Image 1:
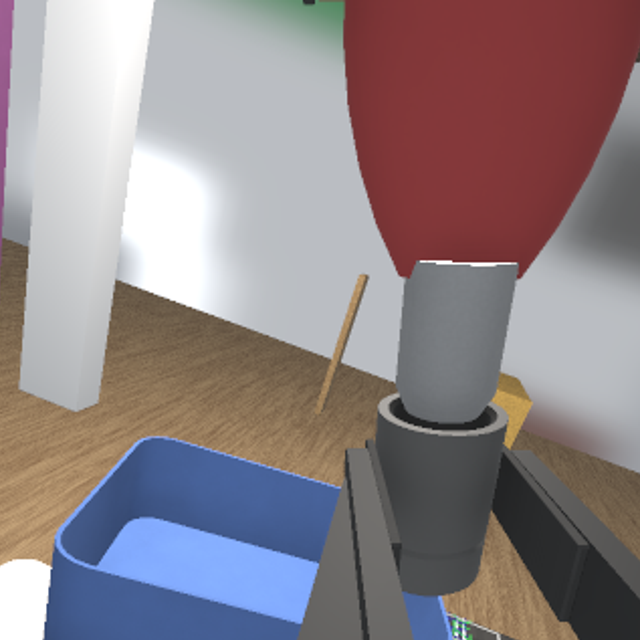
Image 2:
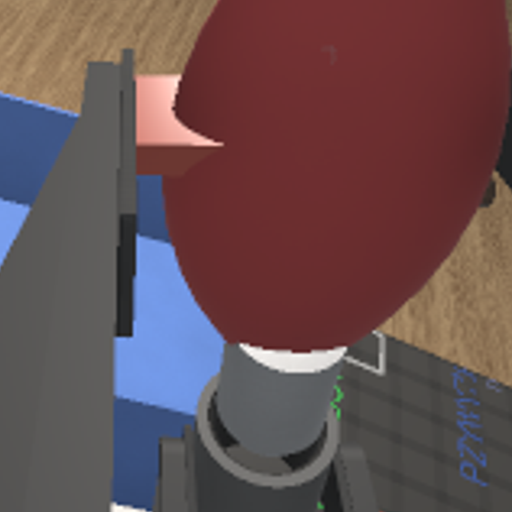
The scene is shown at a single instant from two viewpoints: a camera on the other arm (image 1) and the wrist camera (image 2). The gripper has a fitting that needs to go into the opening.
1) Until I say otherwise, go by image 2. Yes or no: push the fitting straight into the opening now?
Yes. It's lined up and straight, so guide it straight in.
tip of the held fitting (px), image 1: (442, 409)
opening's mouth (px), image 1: (441, 410)
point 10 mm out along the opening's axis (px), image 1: (448, 359)
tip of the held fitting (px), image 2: (267, 419)
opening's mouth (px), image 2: (267, 419)
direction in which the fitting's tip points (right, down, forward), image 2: [-0.01, 0.77, 0.64]
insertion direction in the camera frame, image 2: [-0.01, 0.77, 0.64]
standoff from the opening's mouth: 0.2 mm
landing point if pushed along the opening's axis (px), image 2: (267, 419)
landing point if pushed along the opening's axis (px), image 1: (441, 410)
